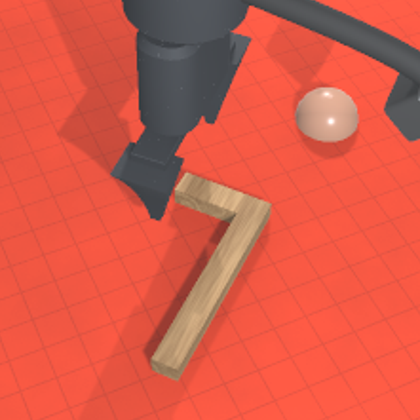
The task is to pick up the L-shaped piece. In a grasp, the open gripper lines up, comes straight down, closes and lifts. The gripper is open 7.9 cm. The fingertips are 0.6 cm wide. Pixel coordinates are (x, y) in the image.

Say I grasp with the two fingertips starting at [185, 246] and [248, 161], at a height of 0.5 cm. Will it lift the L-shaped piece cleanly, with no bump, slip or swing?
Yes
